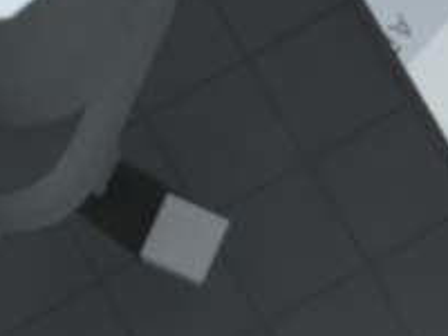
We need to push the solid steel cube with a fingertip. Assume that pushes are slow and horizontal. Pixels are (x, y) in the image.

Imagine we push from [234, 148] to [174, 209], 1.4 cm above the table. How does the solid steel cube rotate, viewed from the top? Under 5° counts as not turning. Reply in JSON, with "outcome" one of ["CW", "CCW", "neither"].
{"outcome": "CCW"}
